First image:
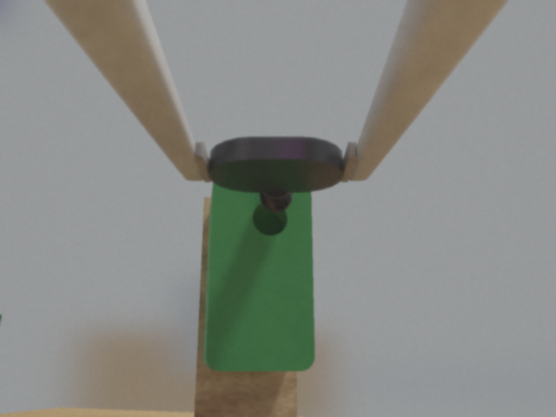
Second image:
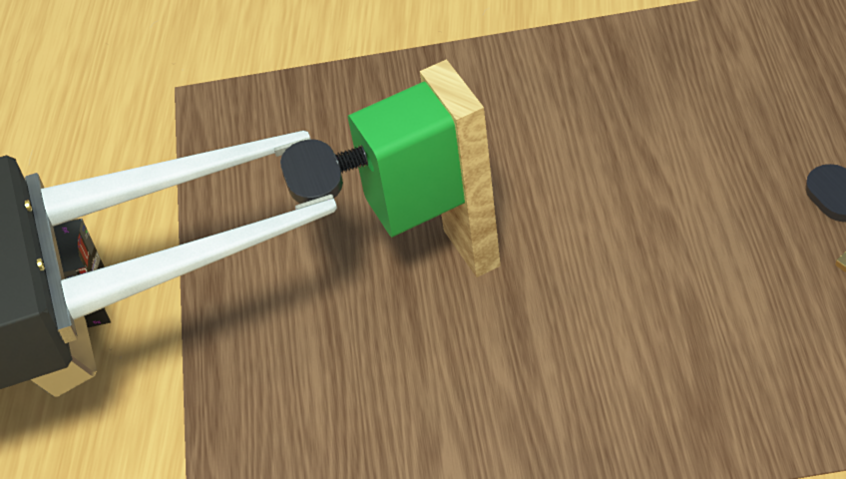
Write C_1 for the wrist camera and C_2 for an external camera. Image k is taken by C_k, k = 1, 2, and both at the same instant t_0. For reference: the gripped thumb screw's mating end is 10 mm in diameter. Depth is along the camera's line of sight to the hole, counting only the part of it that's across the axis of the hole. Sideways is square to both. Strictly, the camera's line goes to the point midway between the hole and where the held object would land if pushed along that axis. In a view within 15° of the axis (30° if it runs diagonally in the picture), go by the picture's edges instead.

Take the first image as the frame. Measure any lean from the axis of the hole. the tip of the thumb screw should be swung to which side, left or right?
left
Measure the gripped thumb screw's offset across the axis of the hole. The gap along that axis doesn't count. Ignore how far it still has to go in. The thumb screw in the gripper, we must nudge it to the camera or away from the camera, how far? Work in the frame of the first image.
To the camera, 6.4 mm.
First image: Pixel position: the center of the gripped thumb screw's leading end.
(276, 197)
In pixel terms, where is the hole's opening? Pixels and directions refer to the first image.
(270, 218)
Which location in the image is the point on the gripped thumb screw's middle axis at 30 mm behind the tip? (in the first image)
(276, 158)
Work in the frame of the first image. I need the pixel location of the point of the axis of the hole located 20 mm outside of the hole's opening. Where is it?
(280, 198)
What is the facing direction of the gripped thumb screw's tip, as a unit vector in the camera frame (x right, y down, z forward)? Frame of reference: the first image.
[0.00, 0.31, 0.95]
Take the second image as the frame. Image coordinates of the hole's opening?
(368, 160)
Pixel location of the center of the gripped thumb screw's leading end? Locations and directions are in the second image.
(365, 155)
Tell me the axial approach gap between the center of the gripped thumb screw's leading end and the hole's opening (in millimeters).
1.5 mm
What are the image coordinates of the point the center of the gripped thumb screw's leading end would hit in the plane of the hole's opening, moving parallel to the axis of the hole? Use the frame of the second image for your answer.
(368, 153)
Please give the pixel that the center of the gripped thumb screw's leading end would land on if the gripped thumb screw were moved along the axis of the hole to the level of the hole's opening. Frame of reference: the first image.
(275, 198)
